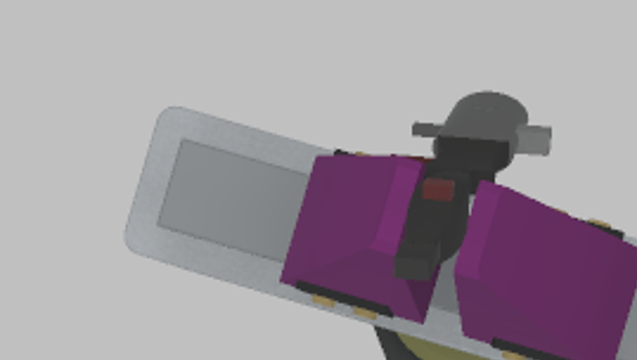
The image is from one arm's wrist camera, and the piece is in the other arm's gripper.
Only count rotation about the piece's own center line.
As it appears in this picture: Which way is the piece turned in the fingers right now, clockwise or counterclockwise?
Counterclockwise

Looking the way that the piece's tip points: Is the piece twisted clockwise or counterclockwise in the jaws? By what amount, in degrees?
11.5° clockwise
